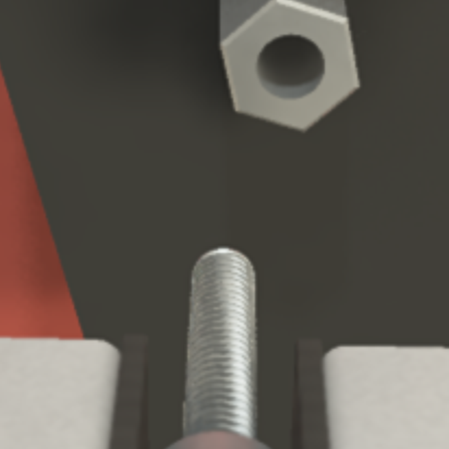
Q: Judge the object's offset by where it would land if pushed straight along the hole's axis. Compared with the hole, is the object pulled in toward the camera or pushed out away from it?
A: Pushed out

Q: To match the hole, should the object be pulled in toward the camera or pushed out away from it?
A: Pulled in

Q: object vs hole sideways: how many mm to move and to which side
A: 7.1 mm, right

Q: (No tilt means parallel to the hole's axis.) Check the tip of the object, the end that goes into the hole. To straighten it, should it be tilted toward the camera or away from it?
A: Toward the camera
